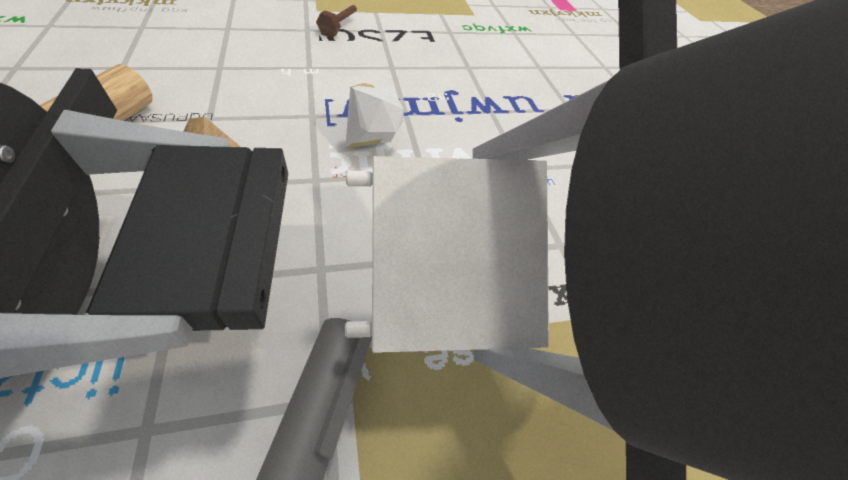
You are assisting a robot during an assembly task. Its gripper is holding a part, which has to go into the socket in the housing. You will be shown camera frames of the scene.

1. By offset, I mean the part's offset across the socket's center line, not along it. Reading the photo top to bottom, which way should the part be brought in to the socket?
Toward the top

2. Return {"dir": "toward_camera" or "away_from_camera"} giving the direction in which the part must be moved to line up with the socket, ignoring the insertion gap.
{"dir": "away_from_camera"}
